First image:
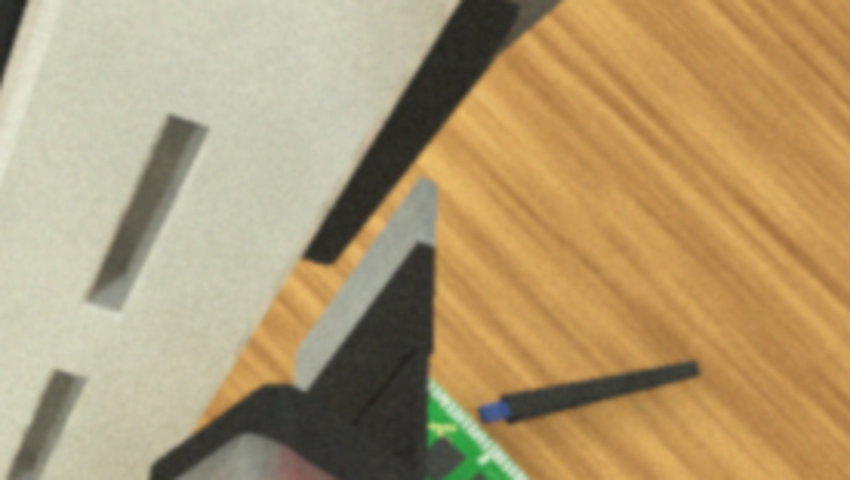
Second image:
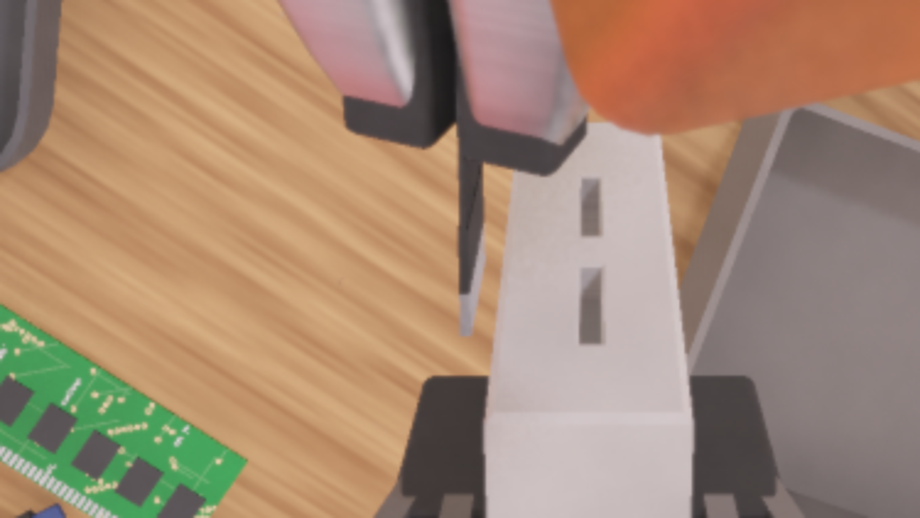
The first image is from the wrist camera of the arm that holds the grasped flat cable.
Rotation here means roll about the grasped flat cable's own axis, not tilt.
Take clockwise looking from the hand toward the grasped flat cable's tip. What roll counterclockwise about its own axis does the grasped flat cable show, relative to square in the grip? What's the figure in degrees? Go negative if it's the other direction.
21
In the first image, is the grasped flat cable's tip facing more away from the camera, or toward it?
Away
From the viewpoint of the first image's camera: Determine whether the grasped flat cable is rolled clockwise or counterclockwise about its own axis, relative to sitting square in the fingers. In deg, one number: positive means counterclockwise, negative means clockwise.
21
